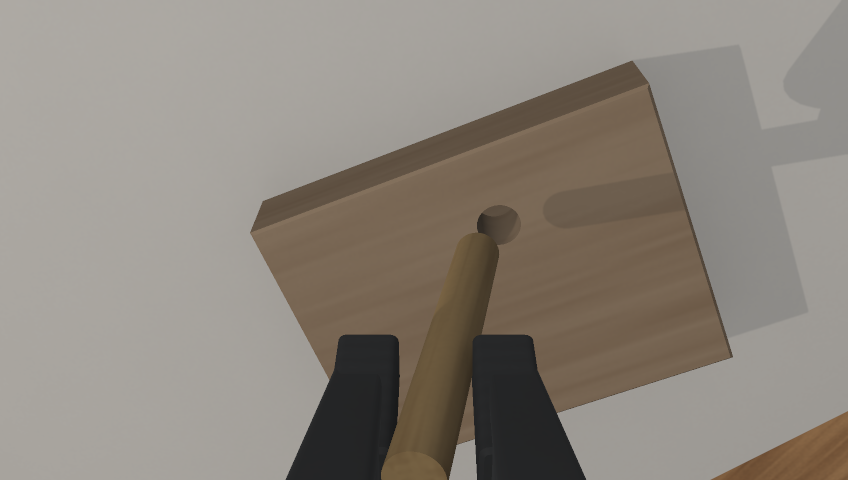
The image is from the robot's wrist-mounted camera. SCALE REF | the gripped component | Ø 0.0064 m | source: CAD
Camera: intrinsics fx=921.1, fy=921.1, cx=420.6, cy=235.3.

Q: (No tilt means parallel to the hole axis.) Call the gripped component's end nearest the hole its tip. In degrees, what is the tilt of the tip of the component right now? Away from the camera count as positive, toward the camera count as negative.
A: +4°

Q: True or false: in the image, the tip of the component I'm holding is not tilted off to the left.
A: True

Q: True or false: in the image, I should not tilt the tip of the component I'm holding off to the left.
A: False

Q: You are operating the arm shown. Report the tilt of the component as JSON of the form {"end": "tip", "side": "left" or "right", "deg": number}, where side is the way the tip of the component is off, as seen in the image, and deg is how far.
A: {"end": "tip", "side": "right", "deg": 9}

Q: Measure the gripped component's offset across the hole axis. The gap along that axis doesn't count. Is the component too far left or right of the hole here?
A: left

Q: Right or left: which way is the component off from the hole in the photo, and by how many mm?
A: Left, 3.8 mm

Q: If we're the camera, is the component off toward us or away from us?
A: toward us

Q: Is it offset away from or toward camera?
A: Toward
